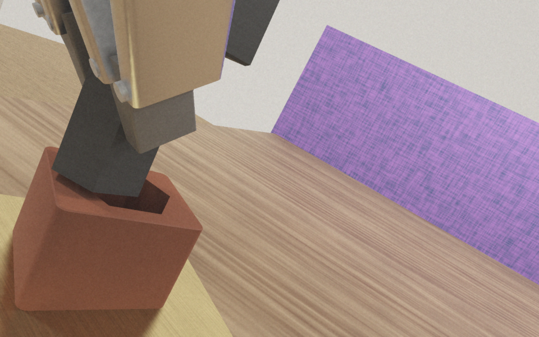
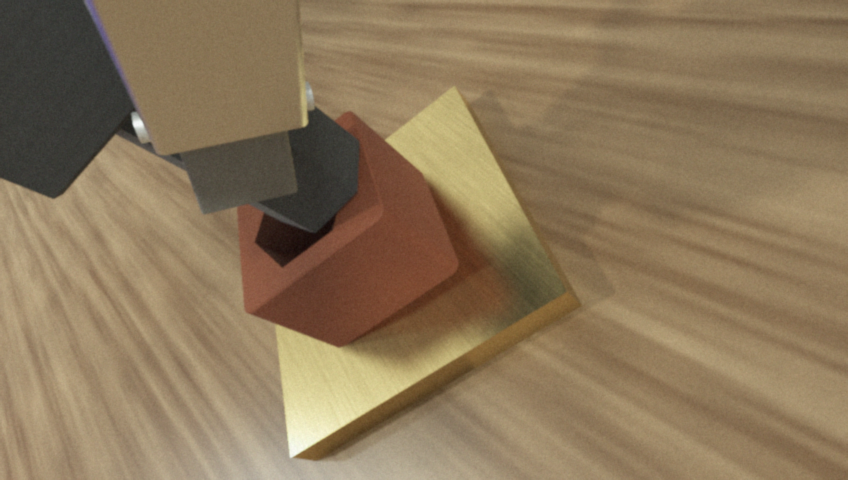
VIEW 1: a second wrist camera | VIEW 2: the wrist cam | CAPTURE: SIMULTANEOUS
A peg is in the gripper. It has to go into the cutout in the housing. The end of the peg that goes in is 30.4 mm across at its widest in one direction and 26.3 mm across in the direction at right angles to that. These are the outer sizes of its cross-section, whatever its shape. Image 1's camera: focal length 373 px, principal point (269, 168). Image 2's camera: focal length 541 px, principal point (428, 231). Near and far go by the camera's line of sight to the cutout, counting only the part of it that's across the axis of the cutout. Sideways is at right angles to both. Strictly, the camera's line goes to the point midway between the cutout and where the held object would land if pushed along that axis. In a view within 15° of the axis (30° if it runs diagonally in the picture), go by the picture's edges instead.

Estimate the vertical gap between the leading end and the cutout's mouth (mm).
2 mm

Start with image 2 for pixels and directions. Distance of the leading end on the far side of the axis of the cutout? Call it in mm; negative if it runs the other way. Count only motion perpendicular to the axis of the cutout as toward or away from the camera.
-5

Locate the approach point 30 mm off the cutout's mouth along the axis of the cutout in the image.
(204, 149)

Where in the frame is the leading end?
(319, 181)

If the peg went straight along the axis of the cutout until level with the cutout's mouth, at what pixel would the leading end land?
(325, 186)

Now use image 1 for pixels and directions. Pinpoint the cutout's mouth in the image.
(125, 187)

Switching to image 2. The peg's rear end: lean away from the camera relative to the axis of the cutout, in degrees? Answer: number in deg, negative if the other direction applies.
-3

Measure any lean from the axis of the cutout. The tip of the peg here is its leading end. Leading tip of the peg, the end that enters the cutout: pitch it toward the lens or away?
Toward the lens

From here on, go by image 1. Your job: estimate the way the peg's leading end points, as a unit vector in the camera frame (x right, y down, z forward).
[-0.43, 0.89, 0.16]

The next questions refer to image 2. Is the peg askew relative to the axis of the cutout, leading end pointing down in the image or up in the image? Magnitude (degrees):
up, 1°

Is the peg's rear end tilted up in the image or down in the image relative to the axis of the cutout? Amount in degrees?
down, 1°

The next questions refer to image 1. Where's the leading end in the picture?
(99, 175)

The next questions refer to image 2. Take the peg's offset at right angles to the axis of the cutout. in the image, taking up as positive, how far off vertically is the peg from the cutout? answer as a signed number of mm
+9 mm

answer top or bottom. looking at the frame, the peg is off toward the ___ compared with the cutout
top

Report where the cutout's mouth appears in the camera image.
(299, 207)

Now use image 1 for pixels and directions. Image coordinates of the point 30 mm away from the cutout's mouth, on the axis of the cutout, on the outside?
(159, 110)

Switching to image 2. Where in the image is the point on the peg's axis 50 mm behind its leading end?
(140, 65)

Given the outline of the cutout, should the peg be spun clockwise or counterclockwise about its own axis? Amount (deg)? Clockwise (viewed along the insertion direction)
clockwise, 11°

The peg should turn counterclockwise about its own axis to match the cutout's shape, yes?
no

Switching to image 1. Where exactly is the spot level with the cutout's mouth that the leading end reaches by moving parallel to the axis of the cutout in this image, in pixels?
(97, 181)
